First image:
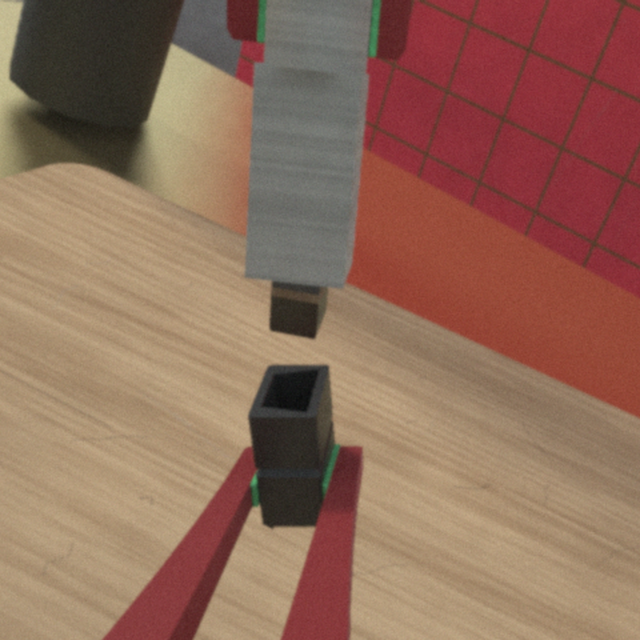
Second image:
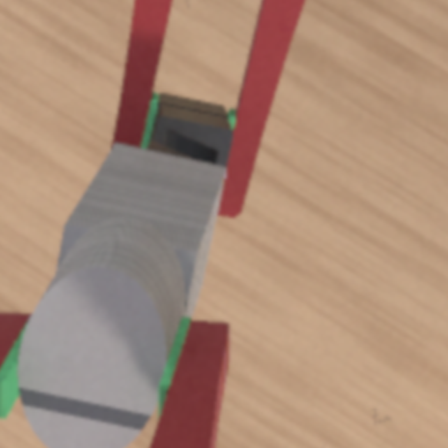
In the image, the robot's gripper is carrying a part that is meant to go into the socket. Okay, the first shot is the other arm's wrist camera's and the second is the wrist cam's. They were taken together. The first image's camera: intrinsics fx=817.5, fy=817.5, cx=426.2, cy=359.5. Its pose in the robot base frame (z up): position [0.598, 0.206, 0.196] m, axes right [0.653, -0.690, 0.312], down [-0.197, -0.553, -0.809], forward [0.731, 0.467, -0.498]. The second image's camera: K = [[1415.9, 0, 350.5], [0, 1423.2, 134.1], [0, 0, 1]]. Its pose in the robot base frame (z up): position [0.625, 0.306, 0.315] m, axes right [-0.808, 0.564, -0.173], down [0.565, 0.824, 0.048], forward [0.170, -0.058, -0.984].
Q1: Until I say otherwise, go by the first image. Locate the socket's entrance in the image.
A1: (290, 389)

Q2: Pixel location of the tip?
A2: (298, 323)

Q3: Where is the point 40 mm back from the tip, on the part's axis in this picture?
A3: (315, 67)

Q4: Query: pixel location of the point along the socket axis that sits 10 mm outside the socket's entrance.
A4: (285, 337)

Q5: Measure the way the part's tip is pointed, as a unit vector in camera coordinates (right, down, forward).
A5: [-0.12, 0.93, 0.34]

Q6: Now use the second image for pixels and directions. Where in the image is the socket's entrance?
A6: (184, 183)

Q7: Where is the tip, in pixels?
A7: (169, 193)

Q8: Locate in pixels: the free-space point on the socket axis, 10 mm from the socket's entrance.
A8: (185, 198)

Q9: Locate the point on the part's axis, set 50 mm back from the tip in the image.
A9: (100, 348)

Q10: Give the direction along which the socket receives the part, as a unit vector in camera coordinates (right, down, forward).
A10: [-0.14, -0.18, 0.97]

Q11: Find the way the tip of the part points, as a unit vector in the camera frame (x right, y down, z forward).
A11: [0.02, -0.28, 0.96]

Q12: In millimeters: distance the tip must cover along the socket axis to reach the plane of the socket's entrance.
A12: 13.0 mm

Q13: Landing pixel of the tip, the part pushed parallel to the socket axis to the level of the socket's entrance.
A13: (168, 173)

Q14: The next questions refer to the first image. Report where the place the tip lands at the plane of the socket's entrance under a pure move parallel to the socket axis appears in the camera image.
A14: (304, 392)

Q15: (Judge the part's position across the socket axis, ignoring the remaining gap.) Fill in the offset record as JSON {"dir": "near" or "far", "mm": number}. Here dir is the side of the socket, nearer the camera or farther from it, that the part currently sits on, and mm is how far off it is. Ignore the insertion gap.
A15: {"dir": "near", "mm": 1.4}

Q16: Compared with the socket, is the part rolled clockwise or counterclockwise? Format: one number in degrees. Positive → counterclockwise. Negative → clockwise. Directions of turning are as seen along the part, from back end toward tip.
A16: +1

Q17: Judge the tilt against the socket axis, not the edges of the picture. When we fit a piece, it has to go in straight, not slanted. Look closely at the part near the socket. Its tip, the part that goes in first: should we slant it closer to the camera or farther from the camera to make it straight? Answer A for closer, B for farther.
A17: B

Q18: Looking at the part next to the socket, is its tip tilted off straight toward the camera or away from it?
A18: Its tip is tilted off toward the camera.
